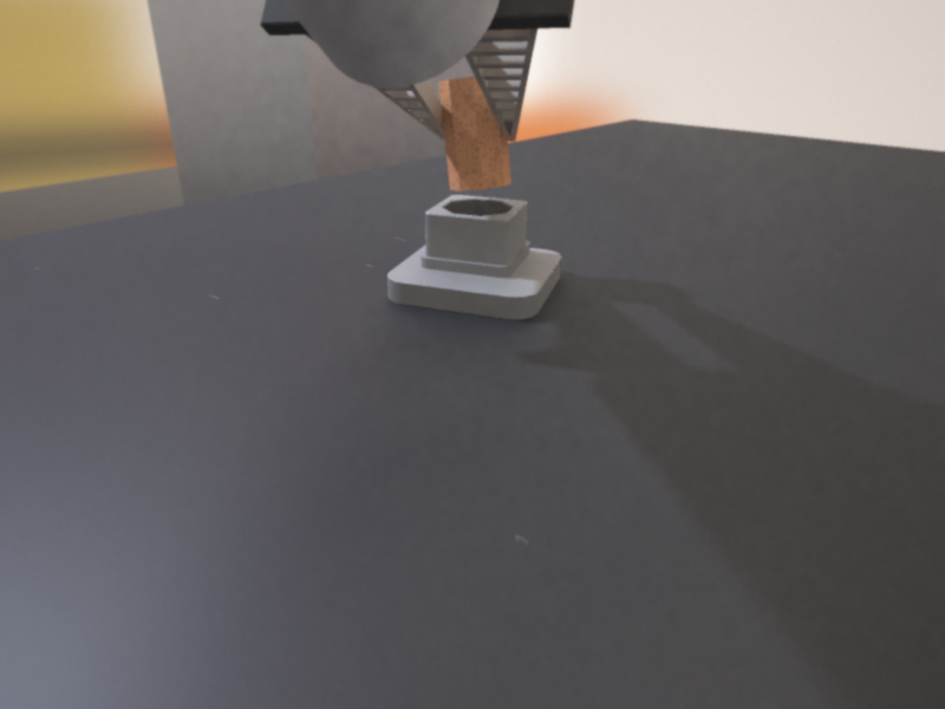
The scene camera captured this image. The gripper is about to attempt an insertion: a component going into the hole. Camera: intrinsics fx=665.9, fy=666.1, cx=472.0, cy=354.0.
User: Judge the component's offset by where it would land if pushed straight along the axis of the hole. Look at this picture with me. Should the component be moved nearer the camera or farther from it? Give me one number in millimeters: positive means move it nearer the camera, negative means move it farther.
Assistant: +3 mm

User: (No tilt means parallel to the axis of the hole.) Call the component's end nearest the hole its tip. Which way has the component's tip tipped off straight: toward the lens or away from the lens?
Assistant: Toward the lens, by 7°.

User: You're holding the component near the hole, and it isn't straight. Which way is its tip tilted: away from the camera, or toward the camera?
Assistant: toward

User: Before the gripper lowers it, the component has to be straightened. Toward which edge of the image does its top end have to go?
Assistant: Right

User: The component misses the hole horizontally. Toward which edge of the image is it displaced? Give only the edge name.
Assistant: right
